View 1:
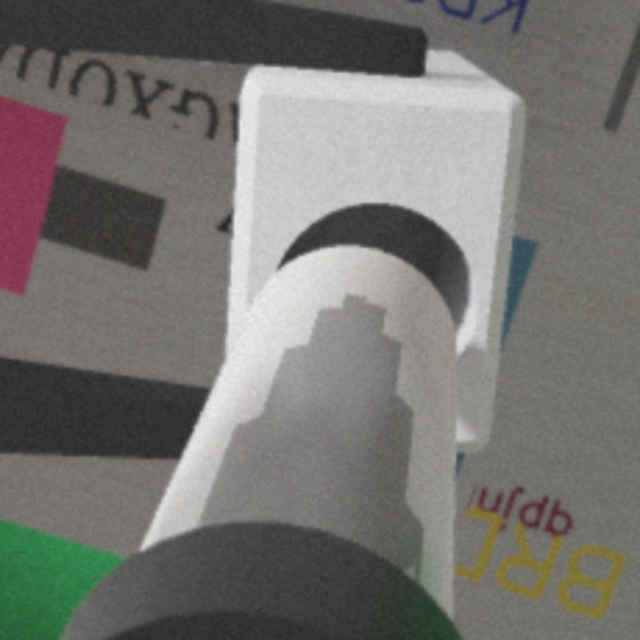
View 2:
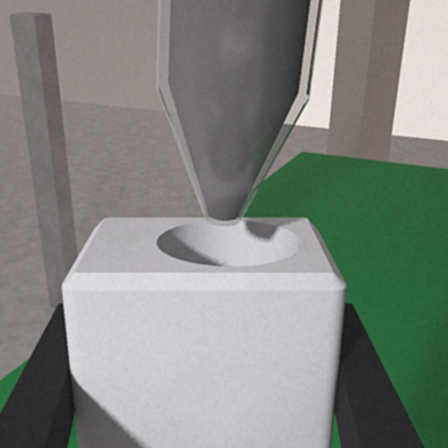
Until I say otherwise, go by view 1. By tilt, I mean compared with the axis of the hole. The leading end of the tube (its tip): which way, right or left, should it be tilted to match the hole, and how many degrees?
Left, 5°
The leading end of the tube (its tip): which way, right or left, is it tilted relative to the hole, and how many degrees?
Right, 5°
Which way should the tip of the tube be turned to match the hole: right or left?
Left
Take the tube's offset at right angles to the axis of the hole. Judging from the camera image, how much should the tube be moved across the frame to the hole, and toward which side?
1.8 mm toward the right
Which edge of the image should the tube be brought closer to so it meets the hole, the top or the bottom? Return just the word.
bottom
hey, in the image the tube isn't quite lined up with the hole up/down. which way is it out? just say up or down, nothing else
up
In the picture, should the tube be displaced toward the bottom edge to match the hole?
Yes
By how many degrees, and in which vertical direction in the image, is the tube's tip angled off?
3° up
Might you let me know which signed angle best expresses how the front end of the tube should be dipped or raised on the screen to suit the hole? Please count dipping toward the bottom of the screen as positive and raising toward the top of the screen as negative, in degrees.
+3°
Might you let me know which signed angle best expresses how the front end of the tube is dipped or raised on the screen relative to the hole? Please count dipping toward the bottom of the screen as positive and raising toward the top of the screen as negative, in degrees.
-3°
